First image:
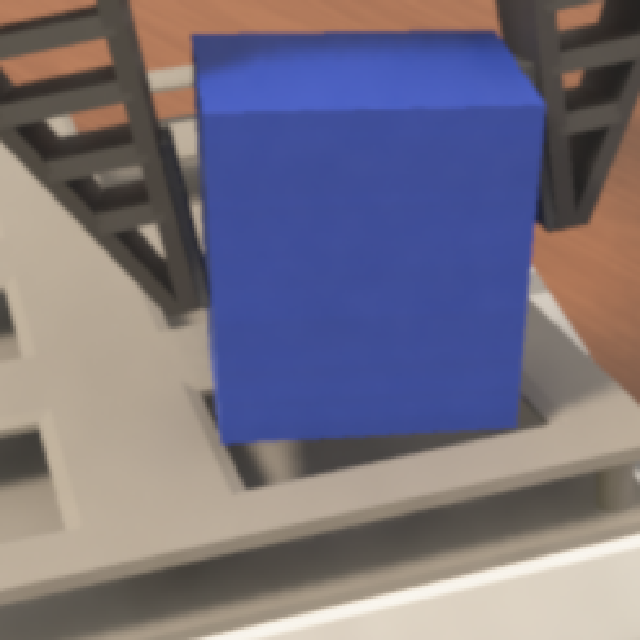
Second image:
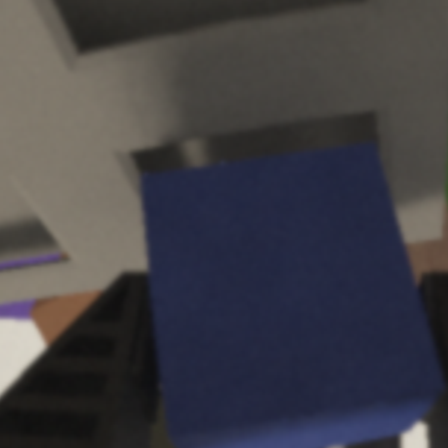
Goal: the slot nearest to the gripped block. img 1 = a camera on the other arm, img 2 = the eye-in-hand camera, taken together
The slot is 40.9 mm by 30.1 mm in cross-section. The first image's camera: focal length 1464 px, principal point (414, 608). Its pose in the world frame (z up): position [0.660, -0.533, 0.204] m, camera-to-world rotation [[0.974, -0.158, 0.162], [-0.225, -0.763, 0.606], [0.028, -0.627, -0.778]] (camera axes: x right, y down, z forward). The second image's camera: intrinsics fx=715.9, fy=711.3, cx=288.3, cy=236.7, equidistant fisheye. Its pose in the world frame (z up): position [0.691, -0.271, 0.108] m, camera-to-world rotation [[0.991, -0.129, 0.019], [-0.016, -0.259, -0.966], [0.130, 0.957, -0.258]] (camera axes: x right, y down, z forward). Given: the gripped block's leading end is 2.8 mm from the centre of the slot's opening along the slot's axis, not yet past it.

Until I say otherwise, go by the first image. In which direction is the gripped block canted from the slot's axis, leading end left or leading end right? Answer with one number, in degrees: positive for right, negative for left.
-6

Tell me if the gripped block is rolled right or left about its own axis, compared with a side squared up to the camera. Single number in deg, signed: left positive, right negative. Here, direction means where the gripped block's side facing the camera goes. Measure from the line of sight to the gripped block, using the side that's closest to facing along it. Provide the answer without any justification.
-8

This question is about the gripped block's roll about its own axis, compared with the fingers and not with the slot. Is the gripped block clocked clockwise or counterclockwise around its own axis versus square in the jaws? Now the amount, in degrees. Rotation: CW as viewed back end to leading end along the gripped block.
1° clockwise

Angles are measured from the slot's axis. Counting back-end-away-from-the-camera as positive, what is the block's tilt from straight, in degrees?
-4 degrees

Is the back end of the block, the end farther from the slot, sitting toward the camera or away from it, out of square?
Toward the camera

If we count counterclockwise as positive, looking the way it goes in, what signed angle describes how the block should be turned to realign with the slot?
9°

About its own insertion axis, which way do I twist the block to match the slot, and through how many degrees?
Counterclockwise, through 9 degrees.
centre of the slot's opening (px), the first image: (367, 400)
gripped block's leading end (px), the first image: (356, 383)
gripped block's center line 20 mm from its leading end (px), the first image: (358, 243)
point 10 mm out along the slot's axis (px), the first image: (361, 332)
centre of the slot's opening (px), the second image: (265, 188)
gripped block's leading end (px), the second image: (259, 201)
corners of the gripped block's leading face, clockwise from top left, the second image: (139, 175), (374, 141), (358, 223), (162, 253)
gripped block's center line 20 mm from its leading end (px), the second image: (280, 306)
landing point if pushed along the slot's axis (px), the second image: (258, 188)
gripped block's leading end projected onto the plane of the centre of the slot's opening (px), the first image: (358, 401)

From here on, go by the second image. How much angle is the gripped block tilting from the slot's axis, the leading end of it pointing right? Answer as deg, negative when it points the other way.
-5

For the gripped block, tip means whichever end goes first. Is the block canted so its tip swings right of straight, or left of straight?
Left
